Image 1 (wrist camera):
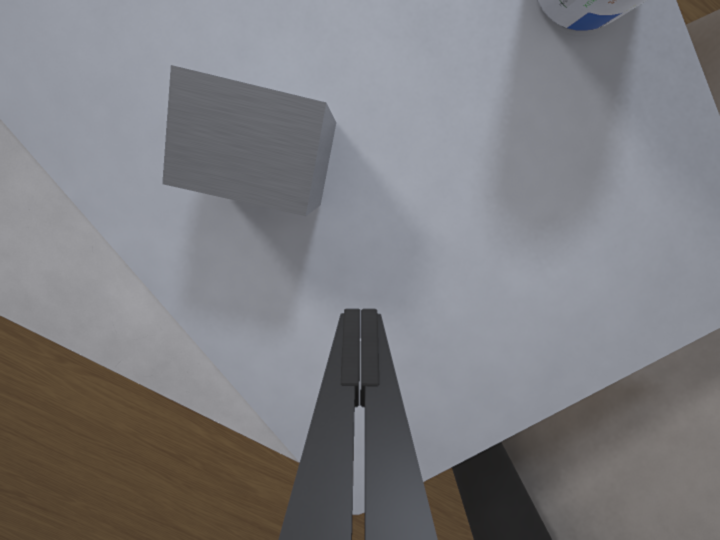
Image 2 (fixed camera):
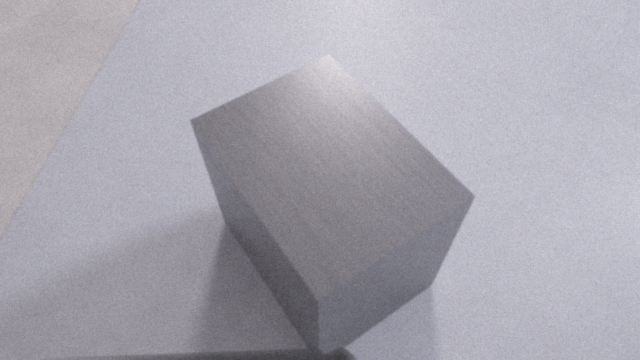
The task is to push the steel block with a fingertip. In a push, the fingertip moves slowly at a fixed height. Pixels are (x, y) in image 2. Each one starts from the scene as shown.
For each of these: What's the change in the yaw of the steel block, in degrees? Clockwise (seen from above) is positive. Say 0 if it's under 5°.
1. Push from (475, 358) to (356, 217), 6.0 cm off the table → 0
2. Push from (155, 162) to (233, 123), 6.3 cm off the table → 19
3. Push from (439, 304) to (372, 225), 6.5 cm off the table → 0
